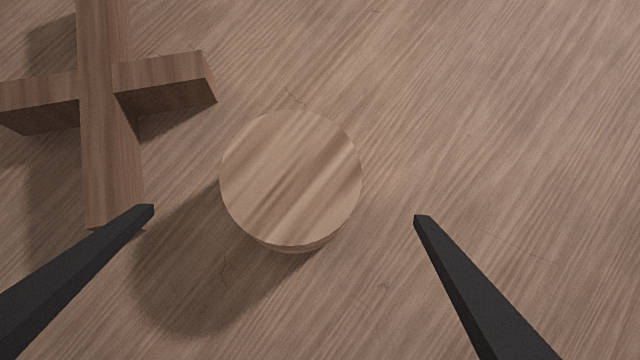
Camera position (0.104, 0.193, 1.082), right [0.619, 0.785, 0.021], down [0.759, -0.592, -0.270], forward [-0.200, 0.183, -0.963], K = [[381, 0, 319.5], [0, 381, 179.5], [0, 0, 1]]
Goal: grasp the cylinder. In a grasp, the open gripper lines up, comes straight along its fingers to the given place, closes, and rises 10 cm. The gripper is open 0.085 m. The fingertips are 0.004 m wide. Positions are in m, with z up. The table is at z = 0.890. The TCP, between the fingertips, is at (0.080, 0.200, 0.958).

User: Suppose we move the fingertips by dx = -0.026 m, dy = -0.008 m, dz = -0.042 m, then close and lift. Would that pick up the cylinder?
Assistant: No

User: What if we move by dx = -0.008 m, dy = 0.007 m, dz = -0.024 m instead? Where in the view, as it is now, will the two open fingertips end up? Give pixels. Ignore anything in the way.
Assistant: (183, 193) and (398, 202)

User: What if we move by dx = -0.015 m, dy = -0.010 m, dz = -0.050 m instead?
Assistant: (161, 218) and (347, 226)
